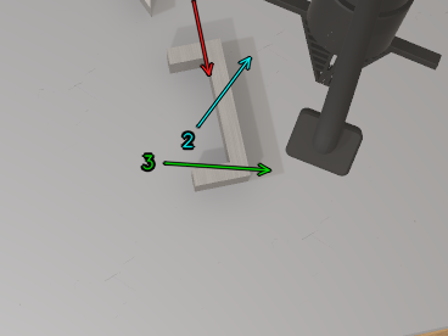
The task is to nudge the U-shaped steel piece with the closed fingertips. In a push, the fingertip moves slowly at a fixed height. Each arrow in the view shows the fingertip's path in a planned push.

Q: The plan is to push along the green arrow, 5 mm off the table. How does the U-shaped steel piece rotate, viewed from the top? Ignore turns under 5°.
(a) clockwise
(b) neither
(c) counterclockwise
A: c
